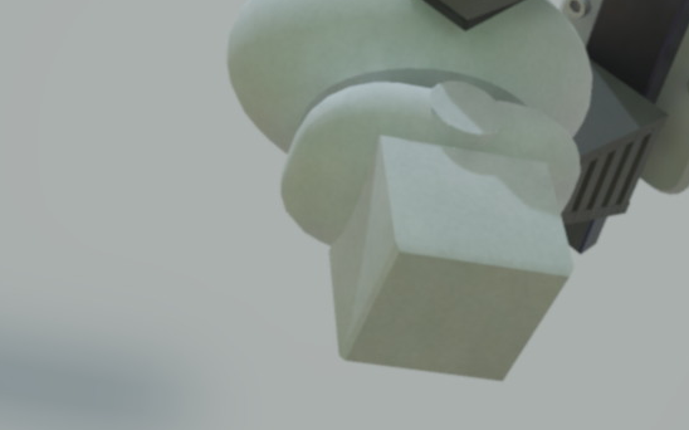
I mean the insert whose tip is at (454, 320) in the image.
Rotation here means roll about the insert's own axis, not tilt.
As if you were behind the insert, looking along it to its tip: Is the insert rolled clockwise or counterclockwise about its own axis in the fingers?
counterclockwise
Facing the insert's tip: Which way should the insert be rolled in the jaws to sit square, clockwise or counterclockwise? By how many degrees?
counterclockwise, 8°
